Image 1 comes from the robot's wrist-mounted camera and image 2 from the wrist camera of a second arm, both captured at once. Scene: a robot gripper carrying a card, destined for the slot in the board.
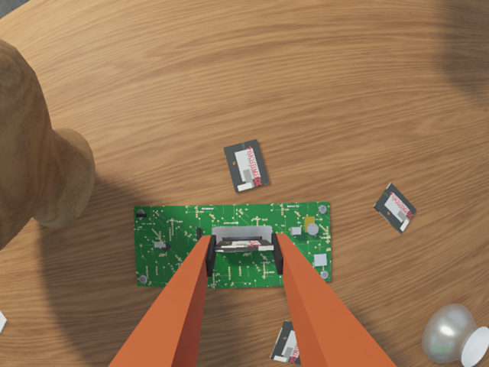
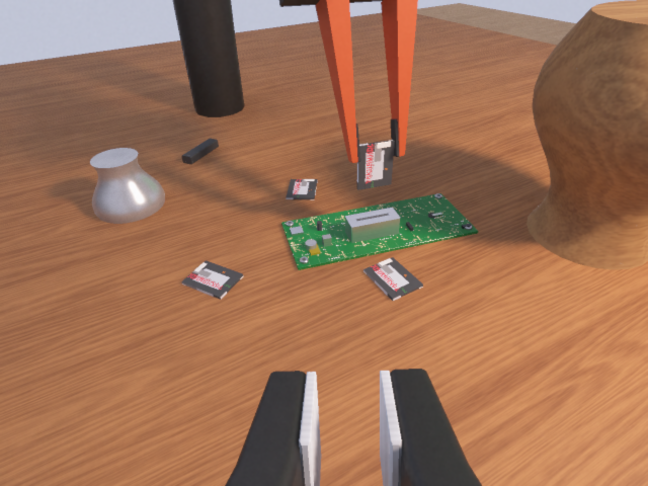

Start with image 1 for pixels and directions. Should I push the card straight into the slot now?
Yes. It's lined up and straight, so push it straight in.
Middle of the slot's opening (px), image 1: (242, 238)
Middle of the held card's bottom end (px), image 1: (243, 242)
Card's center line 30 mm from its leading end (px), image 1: (244, 248)
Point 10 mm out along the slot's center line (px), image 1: (242, 240)
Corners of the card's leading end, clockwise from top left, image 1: (219, 240), (265, 239), (266, 243), (220, 244)
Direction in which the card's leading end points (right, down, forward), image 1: [-0.05, 0.13, 0.99]
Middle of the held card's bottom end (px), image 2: (374, 186)
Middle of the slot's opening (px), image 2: (372, 217)
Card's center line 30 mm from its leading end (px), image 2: (376, 145)
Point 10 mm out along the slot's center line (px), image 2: (373, 205)
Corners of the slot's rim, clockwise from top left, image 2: (355, 219), (387, 213), (389, 215), (357, 221)
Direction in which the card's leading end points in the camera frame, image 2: [0.03, 0.79, 0.61]
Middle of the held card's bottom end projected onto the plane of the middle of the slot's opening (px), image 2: (372, 217)
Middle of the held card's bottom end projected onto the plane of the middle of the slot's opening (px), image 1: (242, 238)
